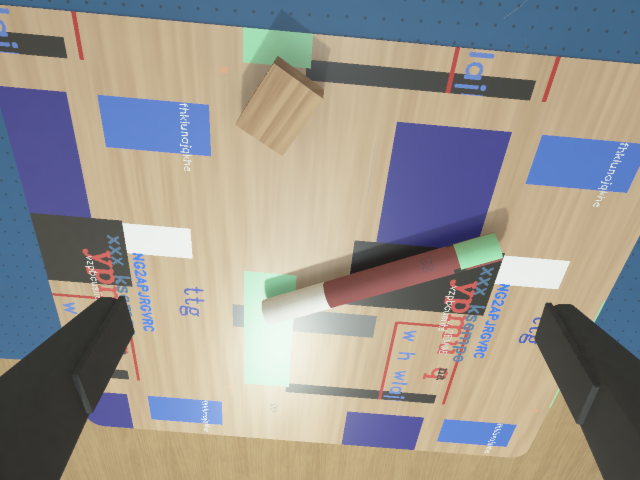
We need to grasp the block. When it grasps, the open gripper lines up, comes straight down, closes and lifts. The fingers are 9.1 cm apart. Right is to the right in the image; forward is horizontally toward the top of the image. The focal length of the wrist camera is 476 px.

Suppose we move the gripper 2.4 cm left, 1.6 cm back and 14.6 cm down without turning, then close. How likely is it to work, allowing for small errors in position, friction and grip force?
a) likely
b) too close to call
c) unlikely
c

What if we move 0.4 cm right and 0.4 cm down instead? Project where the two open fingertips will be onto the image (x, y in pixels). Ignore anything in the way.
(151, 303) and (549, 309)

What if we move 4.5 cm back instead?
(165, 439) and (498, 447)
